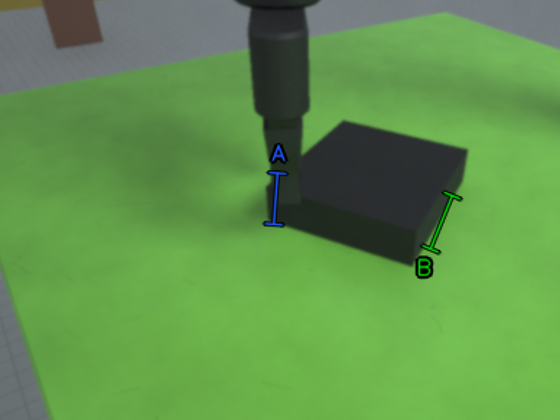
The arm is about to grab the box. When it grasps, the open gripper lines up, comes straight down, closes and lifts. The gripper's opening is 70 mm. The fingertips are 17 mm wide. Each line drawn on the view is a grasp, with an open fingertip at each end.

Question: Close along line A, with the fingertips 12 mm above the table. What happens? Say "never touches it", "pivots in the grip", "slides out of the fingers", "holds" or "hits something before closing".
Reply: slides out of the fingers
